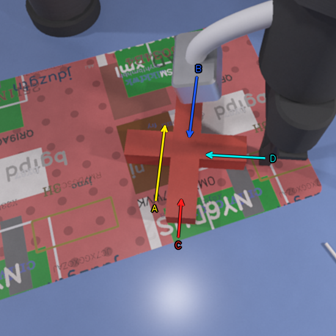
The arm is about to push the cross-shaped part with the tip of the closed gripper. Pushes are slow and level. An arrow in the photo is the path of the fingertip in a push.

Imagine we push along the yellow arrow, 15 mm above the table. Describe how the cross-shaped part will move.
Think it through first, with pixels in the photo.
The push goes from (155, 200) to (164, 126).
In the photo, it goes mostly up.
The center of mass is at (186, 149).
The push's line passes left of the center of mass.
Pushing up, left of the center of mass, turns it clockwise.
Answer: It slides, and turns clockwise by about 30° (seen from above).
